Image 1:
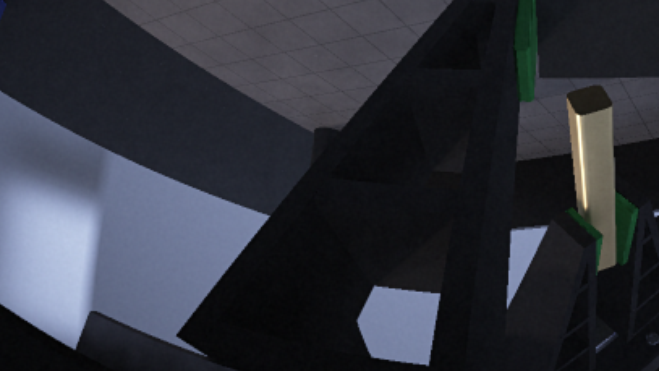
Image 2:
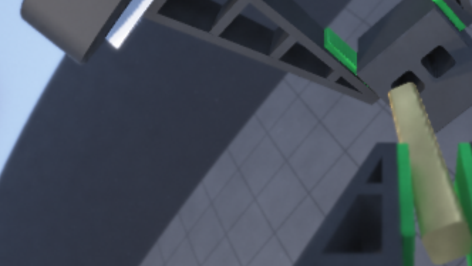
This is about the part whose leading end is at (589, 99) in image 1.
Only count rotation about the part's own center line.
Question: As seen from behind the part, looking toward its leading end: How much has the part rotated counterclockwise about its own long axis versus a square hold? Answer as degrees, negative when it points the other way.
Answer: 22
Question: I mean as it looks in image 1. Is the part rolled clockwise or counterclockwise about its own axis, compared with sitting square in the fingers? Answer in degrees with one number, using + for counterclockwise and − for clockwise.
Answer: -22
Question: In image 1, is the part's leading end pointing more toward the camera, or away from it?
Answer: toward
